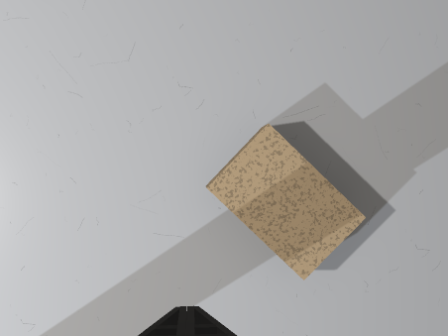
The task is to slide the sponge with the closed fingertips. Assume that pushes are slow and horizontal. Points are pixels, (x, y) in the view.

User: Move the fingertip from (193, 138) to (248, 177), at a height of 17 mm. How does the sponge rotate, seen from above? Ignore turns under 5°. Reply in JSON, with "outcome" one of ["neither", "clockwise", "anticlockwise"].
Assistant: {"outcome": "neither"}
